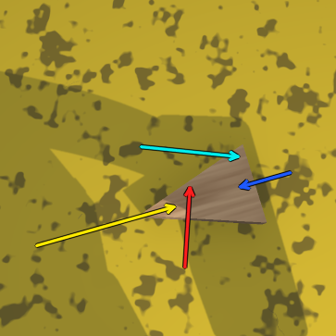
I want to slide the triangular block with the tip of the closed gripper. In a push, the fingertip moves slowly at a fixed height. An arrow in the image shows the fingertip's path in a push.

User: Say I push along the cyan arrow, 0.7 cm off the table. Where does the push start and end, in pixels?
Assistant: From (141, 146) to (237, 156)

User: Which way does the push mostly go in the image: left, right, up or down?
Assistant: right

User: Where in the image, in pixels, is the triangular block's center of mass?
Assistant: (216, 195)

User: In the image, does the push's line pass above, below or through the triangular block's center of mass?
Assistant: Above it

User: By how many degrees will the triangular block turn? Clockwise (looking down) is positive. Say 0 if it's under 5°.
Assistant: 21
